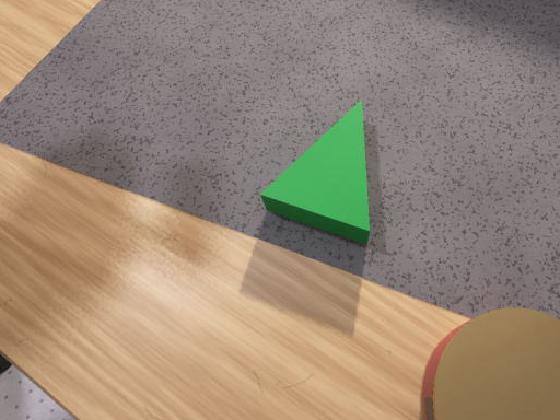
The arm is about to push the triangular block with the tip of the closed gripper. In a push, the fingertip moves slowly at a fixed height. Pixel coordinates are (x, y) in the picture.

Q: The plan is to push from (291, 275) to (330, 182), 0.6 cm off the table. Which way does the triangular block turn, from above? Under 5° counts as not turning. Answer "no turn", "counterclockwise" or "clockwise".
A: no turn
